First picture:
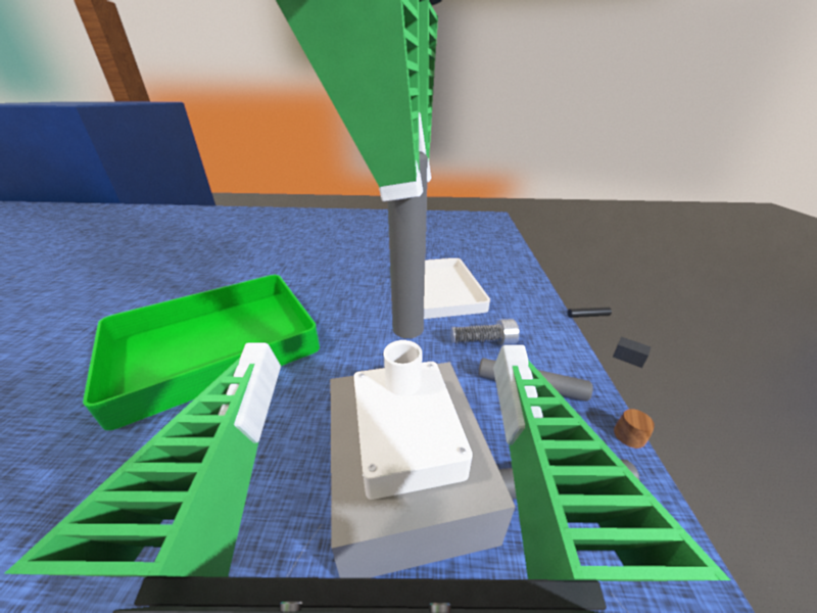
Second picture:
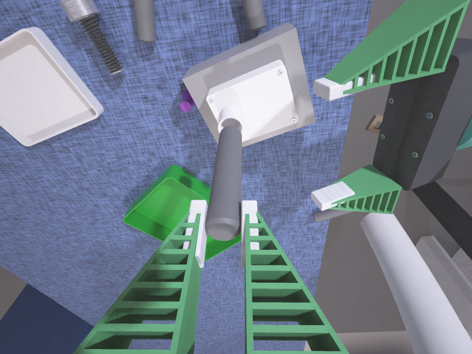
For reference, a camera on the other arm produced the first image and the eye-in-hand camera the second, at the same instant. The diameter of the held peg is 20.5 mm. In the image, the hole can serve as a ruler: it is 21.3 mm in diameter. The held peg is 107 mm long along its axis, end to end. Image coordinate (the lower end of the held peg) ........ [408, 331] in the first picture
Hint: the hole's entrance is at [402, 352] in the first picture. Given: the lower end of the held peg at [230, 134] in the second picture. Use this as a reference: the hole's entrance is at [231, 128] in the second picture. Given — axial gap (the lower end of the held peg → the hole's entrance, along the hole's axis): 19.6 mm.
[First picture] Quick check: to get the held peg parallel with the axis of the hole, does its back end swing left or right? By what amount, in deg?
right, 0.4°
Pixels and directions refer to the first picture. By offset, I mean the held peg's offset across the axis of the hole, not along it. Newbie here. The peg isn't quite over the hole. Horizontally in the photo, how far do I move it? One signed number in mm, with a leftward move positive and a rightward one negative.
+3.6 mm
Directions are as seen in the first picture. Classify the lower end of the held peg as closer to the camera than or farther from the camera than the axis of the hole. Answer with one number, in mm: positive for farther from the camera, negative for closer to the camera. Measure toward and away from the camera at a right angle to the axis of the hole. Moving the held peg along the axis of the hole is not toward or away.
-1.4
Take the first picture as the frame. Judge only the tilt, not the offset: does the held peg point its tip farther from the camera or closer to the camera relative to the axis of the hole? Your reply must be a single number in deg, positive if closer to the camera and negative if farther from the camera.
0.4
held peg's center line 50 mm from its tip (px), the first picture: [407, 261]
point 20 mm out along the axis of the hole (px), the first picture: [402, 329]
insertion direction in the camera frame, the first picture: [0.00, 0.84, 0.54]
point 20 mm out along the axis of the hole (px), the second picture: [230, 138]
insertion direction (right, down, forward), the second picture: [0.01, -0.63, 0.78]
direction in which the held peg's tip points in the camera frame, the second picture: [0.01, -0.64, 0.77]
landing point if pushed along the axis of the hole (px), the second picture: [231, 125]
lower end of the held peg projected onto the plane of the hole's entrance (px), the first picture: [408, 353]
